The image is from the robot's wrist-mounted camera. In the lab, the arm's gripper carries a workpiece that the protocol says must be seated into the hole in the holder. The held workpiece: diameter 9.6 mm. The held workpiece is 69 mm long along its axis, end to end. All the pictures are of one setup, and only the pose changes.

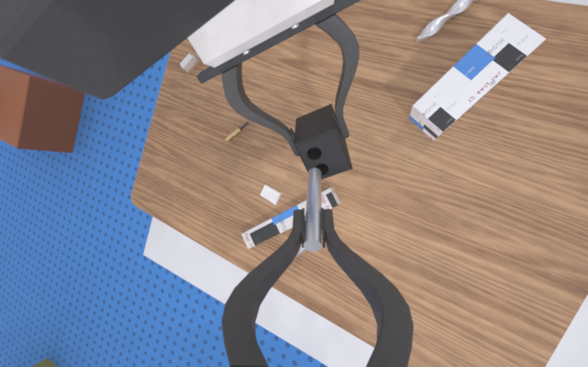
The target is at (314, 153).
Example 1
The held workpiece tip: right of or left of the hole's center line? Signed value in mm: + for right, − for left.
0

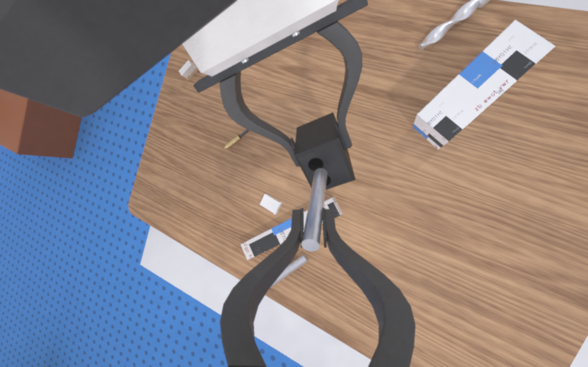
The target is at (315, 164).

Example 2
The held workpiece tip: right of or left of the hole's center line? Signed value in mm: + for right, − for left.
3

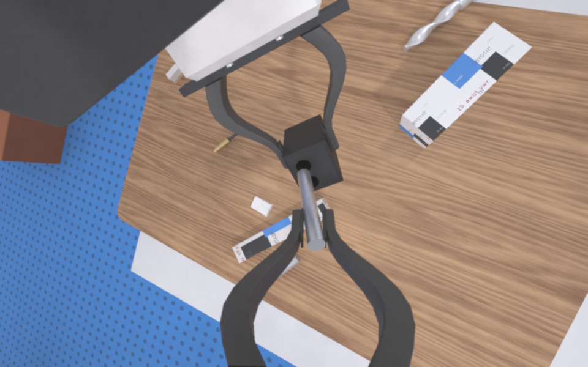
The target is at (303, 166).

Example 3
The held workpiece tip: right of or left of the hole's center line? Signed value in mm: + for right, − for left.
0

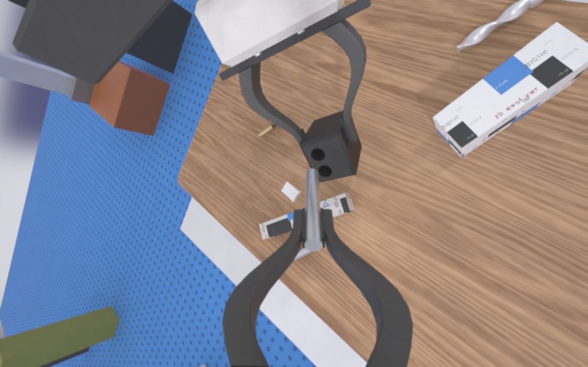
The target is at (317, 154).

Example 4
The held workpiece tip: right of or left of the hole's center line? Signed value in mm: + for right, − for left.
2

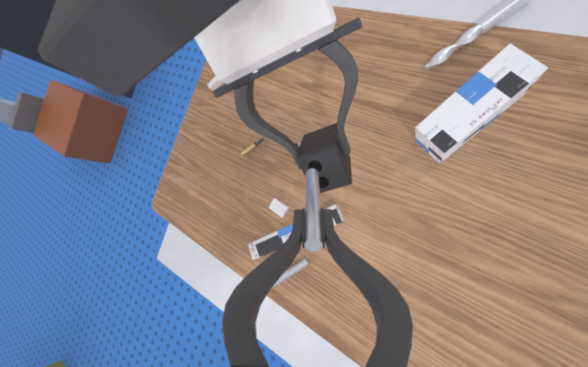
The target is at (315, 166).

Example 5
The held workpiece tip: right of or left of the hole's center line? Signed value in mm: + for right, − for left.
-1

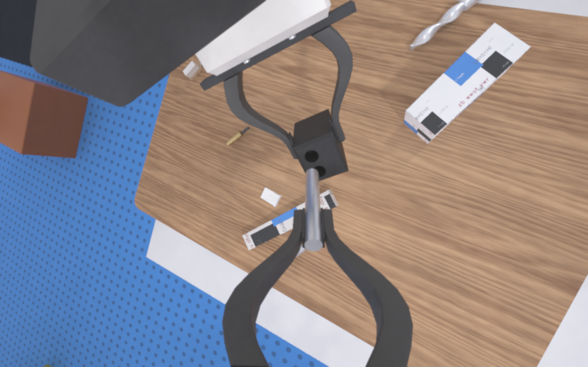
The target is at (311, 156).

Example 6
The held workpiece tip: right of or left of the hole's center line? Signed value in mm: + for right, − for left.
0

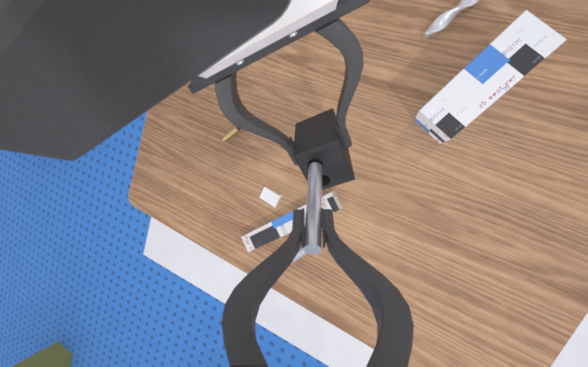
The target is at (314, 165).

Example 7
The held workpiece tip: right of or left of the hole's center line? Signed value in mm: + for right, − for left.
0

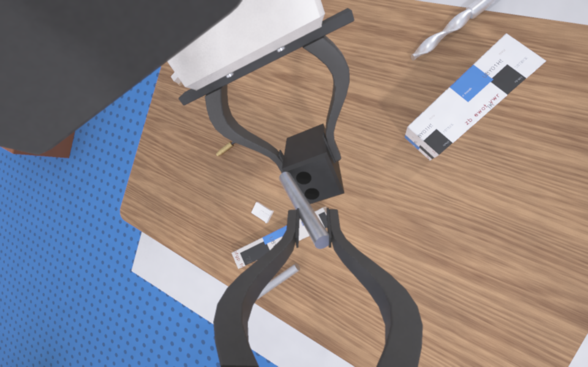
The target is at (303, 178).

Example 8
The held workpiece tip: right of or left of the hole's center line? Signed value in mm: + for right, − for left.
-14
